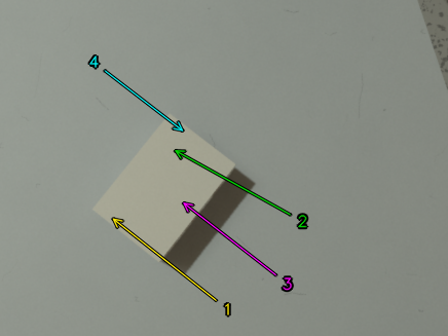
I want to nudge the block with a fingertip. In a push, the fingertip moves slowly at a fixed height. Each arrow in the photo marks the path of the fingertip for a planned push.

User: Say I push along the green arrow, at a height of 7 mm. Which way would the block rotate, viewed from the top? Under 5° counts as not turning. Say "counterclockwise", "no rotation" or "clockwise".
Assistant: counterclockwise
